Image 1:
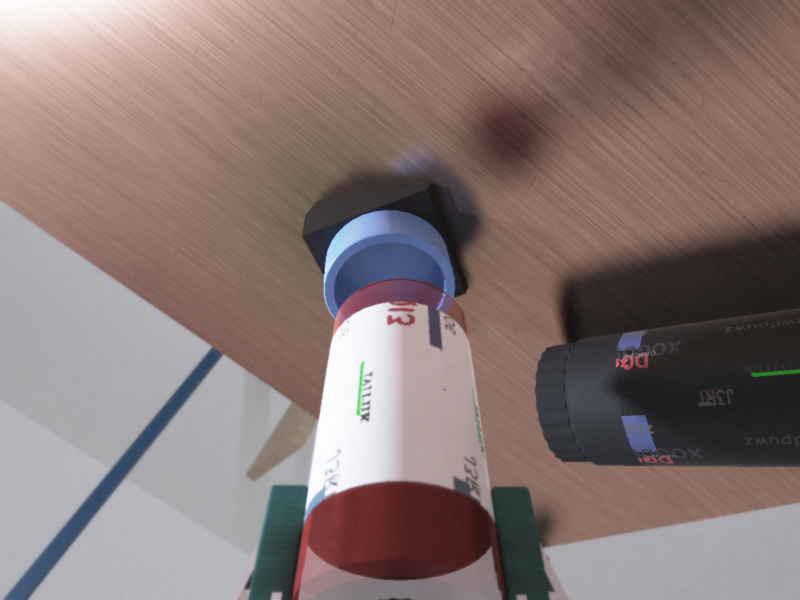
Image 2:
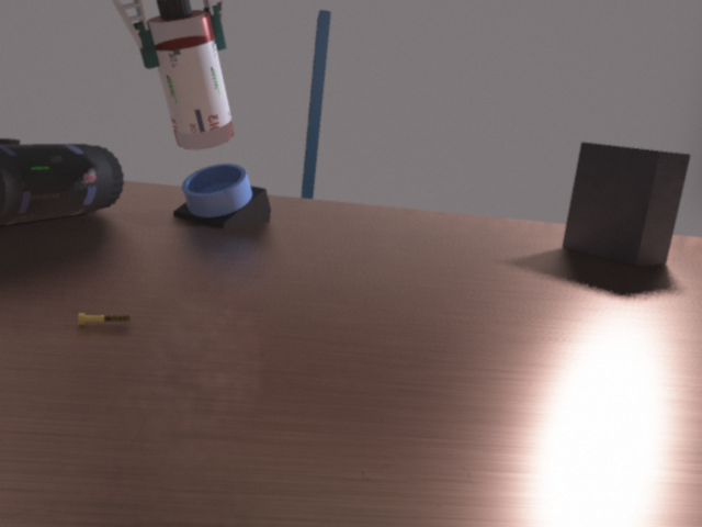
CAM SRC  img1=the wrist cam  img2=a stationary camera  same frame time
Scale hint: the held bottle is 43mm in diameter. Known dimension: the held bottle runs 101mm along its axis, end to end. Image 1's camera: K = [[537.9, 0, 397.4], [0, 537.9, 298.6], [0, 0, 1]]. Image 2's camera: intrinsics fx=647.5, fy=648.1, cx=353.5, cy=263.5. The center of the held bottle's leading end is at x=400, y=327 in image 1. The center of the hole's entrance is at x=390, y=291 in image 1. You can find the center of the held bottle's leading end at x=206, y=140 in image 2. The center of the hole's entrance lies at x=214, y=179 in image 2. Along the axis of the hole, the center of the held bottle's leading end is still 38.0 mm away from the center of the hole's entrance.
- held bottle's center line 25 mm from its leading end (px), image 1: x=400, y=384
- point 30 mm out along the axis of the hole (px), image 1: x=394, y=339
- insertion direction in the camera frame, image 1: [-0.07, -0.57, 0.82]
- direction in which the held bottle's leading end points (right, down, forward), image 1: [0.01, -0.62, 0.79]
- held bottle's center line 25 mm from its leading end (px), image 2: x=198, y=107
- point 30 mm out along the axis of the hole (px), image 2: x=204, y=144
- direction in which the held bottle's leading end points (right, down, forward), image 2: [0.11, 0.85, 0.51]
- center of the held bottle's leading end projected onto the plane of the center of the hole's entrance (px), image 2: x=219, y=184
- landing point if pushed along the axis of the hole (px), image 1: x=393, y=267
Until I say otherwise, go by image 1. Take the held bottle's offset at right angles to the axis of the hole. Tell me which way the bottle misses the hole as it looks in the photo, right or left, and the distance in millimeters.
Right, 2.4 millimeters
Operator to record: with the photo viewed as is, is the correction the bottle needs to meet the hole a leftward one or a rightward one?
Leftward
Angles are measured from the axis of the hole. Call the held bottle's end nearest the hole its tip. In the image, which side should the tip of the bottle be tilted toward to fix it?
Left
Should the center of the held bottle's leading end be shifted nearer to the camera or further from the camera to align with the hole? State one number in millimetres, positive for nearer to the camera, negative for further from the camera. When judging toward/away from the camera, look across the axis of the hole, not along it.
-11.1
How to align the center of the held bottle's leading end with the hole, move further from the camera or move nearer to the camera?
further
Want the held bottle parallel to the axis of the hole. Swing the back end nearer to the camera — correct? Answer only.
yes
